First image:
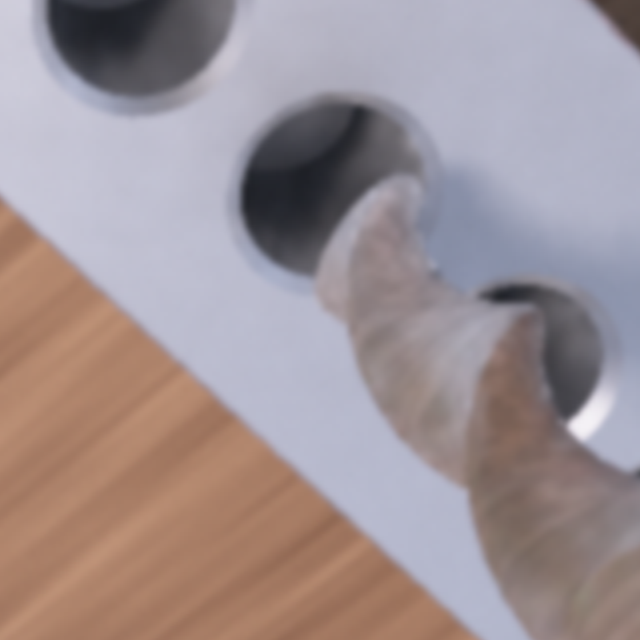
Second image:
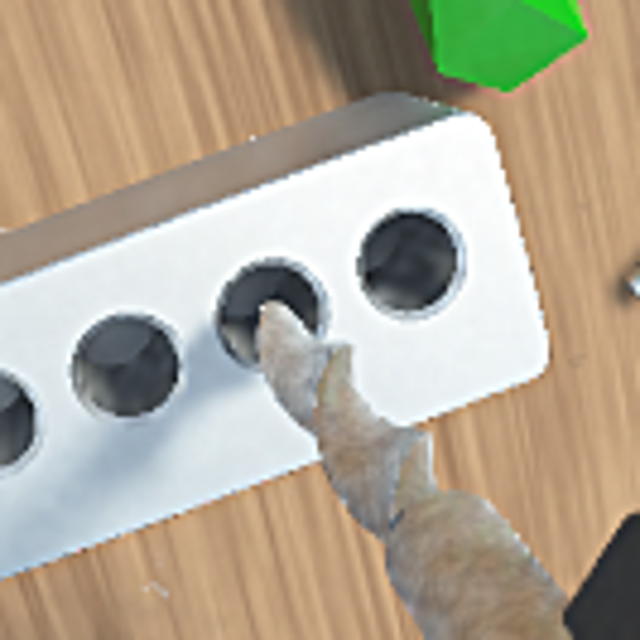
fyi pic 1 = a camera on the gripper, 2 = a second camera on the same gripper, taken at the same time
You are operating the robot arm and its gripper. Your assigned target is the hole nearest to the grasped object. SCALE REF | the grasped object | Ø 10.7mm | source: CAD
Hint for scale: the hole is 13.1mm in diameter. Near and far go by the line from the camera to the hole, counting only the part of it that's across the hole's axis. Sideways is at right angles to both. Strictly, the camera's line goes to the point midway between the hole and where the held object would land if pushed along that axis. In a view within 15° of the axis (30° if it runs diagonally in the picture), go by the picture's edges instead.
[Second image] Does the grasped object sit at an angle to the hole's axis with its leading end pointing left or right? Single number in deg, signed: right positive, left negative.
-1
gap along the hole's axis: 9.9 mm
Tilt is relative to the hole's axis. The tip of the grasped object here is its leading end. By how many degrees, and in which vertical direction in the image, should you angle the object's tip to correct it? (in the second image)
3° down
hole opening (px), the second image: (273, 316)
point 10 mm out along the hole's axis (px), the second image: (290, 335)
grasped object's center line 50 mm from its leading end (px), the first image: (611, 557)
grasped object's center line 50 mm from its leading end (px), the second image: (414, 506)
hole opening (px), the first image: (335, 196)
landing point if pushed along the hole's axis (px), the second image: (271, 319)
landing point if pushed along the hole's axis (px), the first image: (340, 197)
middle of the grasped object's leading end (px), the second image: (288, 338)
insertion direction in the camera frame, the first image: [0.04, -0.44, 0.90]
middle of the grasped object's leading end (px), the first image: (367, 243)
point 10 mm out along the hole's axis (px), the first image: (362, 243)
